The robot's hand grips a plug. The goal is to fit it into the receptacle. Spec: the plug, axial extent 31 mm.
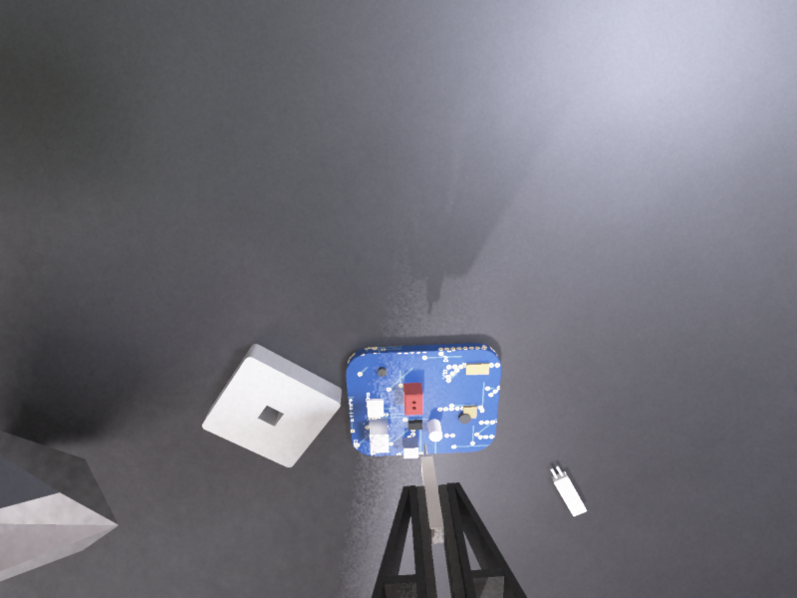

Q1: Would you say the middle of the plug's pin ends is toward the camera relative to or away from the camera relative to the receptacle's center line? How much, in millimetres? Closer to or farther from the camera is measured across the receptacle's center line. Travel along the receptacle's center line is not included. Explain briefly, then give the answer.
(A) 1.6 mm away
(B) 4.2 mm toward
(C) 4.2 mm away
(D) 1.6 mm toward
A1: Leading end at (424, 447), receptacle at (413, 405)
Gap along the axis ≈ 22.8 mm
Pushed straight in, it lands at (418, 401)
Its miss has a component of 3.5 px toward the camera
Scale that way ≈ 2.23 px/mm
Offset = 3.5 / 2.23 = 1.6 mm
Final answer: D
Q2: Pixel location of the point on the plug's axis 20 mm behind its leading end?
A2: (432, 501)
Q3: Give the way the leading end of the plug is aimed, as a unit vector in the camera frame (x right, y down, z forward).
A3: [-0.04, -0.44, 0.90]
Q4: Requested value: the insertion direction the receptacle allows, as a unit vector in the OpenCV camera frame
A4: [-0.03, -0.43, 0.90]
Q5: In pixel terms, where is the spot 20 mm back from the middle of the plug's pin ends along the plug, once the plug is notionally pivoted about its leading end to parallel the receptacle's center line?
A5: (431, 500)
